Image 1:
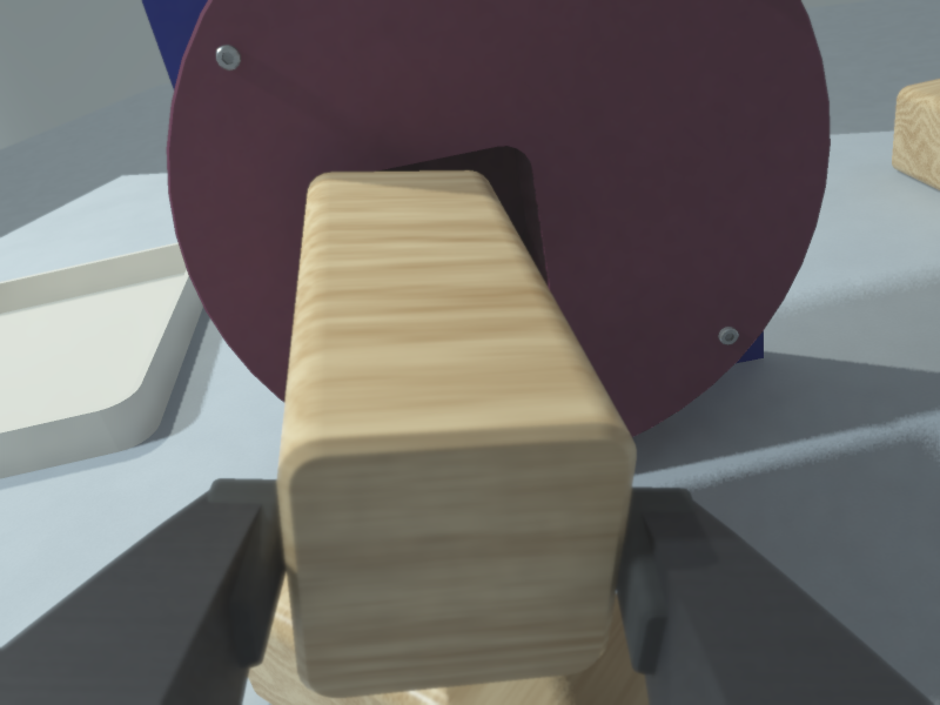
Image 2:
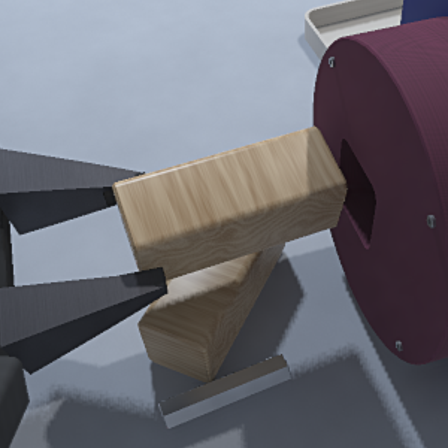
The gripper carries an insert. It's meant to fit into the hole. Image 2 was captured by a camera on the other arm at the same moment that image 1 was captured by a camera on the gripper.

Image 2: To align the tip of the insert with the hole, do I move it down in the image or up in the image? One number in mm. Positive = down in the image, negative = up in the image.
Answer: +11

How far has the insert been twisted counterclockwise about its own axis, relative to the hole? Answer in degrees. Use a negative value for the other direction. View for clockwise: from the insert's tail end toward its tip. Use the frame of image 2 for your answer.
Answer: -12

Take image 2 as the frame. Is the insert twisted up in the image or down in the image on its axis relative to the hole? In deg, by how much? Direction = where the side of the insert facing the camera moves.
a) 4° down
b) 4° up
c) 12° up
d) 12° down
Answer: d

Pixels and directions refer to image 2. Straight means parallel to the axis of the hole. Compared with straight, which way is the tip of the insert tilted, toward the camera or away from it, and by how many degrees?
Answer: Away from the camera, 3°

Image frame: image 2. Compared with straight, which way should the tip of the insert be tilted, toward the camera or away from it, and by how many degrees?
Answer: Toward the camera, 3°

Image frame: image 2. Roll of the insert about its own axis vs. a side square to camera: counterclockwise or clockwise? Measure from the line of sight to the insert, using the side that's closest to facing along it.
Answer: Counterclockwise

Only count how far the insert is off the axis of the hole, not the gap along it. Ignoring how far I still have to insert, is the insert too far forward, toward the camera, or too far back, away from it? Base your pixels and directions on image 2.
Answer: It's too far back.

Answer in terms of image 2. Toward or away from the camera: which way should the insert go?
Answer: Toward the camera

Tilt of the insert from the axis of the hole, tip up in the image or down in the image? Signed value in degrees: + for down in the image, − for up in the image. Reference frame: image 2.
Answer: -3

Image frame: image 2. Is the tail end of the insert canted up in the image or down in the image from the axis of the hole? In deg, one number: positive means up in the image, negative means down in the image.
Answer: -3

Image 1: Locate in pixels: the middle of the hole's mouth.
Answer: [452, 246]

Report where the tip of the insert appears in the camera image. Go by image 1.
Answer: [401, 256]

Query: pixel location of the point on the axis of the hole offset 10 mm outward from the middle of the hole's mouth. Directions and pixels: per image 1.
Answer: [455, 265]

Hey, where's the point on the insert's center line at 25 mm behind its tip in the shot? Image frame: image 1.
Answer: [411, 308]

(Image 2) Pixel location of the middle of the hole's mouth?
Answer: [355, 194]

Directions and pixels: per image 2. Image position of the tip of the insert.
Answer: [327, 177]

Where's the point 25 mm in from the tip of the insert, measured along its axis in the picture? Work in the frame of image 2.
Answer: [275, 192]

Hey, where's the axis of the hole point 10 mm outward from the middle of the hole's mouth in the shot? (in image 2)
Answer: [334, 199]

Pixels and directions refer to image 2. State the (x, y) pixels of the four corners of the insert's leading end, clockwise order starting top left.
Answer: [317, 125], [348, 186], [336, 226], [308, 168]

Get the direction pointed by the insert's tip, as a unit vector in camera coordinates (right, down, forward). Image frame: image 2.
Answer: [0.93, -0.30, 0.21]

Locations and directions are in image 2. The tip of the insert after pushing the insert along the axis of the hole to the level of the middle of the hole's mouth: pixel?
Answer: [347, 172]

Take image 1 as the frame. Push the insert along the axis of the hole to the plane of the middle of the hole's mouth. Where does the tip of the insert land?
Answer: [401, 239]

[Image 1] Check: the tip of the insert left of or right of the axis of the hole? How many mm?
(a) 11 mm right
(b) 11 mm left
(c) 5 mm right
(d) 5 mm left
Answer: b

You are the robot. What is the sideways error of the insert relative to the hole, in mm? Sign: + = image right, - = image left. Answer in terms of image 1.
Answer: -11 mm
